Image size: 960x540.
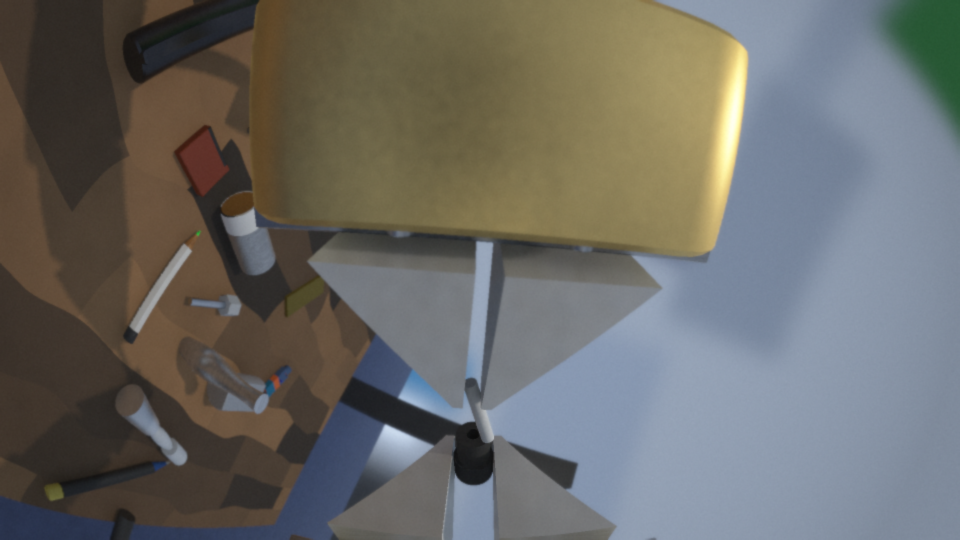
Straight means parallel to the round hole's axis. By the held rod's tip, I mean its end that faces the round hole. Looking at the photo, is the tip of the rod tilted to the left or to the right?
To the right.
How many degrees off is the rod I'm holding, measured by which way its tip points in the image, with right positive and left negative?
12.0°
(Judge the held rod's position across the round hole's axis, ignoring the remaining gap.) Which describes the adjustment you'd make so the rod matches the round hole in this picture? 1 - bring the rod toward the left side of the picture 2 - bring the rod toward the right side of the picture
1
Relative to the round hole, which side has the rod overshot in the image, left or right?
Right
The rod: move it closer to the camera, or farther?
Farther
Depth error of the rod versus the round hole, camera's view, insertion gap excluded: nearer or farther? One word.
nearer
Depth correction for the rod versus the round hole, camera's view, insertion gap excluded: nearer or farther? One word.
farther
